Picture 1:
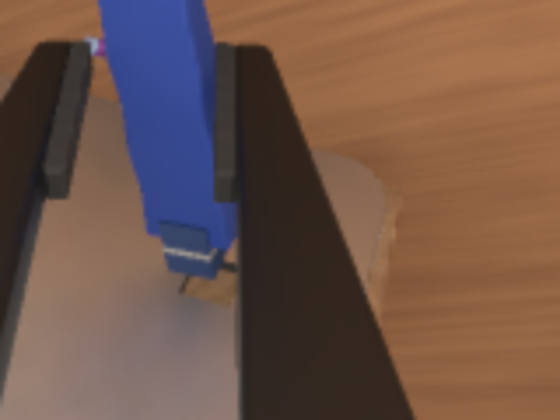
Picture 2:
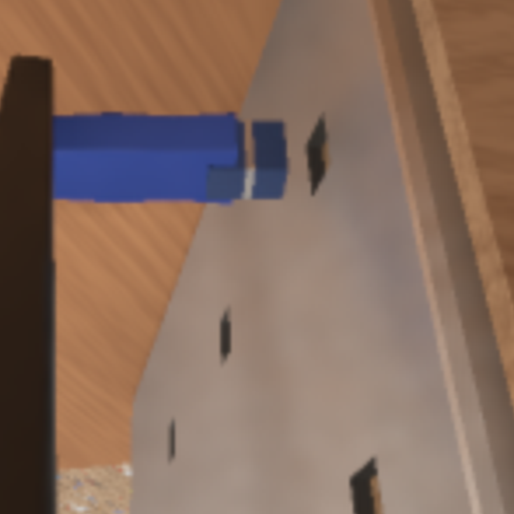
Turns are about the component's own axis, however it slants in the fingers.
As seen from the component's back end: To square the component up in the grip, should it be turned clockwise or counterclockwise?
counterclockwise
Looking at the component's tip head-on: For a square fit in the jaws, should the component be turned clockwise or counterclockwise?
clockwise
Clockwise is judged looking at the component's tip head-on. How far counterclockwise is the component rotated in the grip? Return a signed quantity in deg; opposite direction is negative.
+21
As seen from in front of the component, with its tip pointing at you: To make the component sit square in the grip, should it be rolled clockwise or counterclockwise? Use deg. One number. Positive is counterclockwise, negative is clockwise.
-21
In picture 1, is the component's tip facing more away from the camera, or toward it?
away
